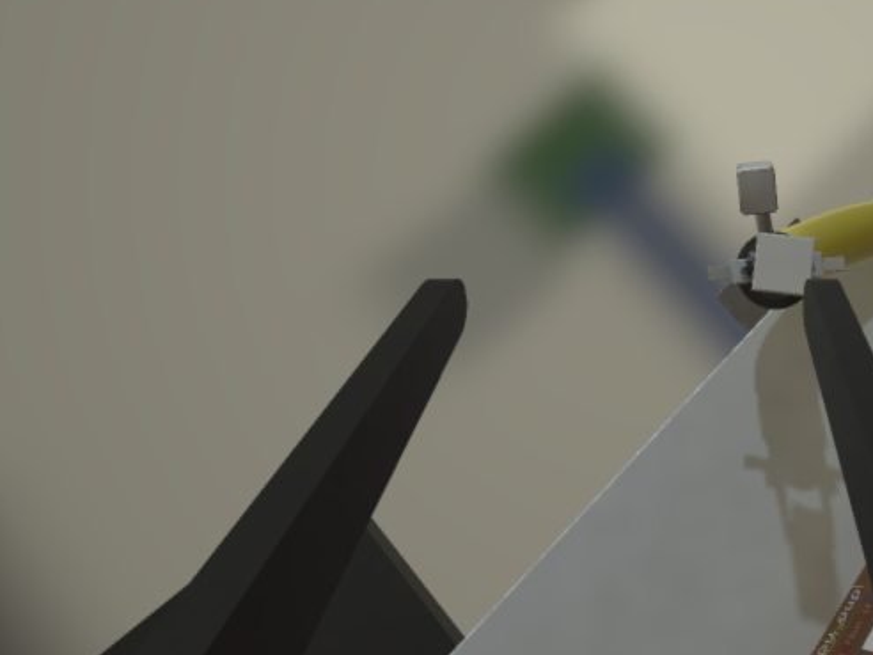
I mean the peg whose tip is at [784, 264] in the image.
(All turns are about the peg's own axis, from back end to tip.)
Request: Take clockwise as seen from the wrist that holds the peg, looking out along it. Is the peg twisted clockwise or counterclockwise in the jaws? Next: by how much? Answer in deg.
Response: Counterclockwise, 11°
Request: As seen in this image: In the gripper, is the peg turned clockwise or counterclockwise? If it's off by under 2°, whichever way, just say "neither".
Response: Clockwise
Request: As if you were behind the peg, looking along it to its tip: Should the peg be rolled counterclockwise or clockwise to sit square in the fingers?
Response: Clockwise
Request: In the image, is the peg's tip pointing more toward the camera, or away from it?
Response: Toward
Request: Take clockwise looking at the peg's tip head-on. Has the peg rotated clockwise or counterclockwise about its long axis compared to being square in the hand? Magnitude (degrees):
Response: Clockwise, 11°
